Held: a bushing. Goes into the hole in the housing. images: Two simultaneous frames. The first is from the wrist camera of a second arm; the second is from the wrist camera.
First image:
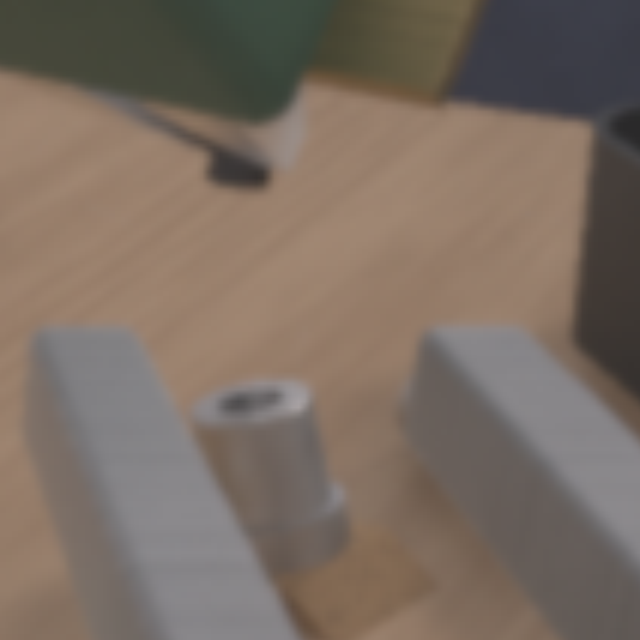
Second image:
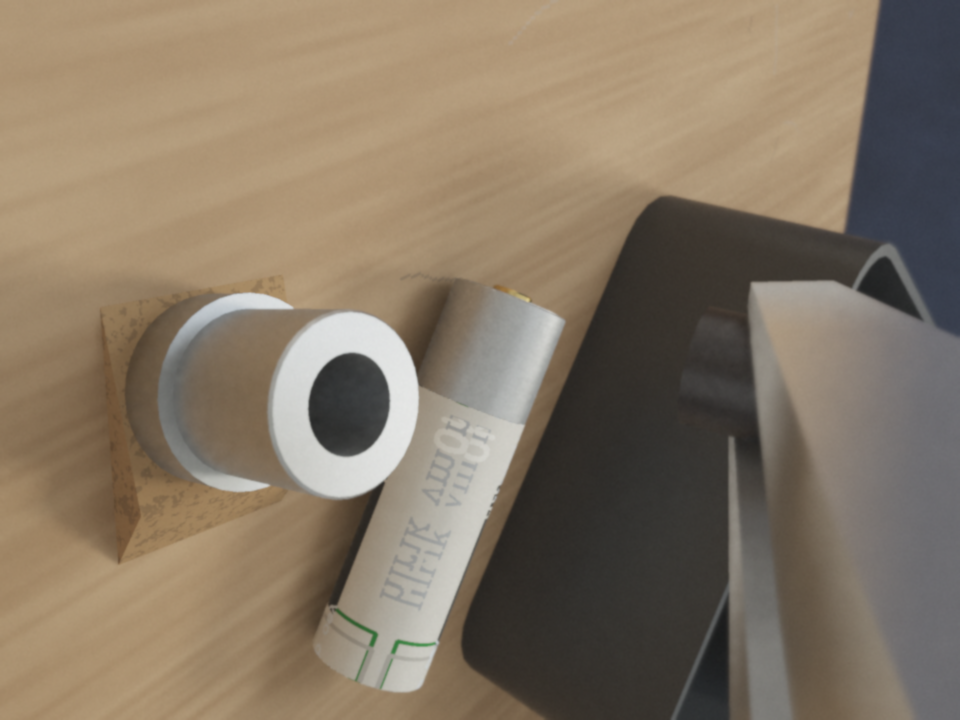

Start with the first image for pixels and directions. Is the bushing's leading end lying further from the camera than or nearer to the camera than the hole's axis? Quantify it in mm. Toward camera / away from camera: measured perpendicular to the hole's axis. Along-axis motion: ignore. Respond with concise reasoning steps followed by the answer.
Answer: The first image: leading end at (236, 182), hole at (249, 401)
The second image: leading end at (696, 365), hole at (351, 404)
Let g be the gap along the axis, d the offset away from the first image's camera, and s the offset to the right in the first image
s ≈ 5.9 mm
In the first image it looks 40.5 mm out along the axis: 0.94 g + 0.33 d = 40.5
In the second image it looks -7.9 mm across the axis (down is positive): -0.91 d + 0.42 s = -7.9
Solving: g = 39.1 mm, d = 11.4 mm
Answer: Further, 11.4 mm

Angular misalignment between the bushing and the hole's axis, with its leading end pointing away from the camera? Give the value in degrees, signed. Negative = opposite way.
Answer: 0

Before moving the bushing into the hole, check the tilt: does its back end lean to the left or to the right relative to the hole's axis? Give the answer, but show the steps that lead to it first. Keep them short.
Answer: Leading end at (236, 182)
10 mm back along its center line: (246, 130)
If it were straight, that would be at (225, 131)
The difference has a component of 20.4 px to the right
At about 5.63 px/mm, that's 20.4 / 5.63 = 3.6 mm
Its back end leans asin(3.6 / 10) = 21° that way, so its leading end points to the left
Answer: Right
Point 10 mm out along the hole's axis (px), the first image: (238, 351)
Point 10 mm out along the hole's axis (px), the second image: (408, 411)
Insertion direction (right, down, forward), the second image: [-0.73, -0.04, 0.68]
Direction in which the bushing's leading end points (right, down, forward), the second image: [-0.89, -0.24, 0.40]
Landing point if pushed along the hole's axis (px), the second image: (420, 350)
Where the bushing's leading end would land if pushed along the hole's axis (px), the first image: (277, 376)

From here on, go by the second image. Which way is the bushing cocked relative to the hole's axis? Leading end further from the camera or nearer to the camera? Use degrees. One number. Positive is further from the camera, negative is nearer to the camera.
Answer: -19

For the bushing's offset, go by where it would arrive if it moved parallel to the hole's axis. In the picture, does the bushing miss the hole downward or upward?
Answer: It misses upward in the picture.

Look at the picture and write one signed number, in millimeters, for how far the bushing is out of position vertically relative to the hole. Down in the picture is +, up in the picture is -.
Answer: -7.3 mm
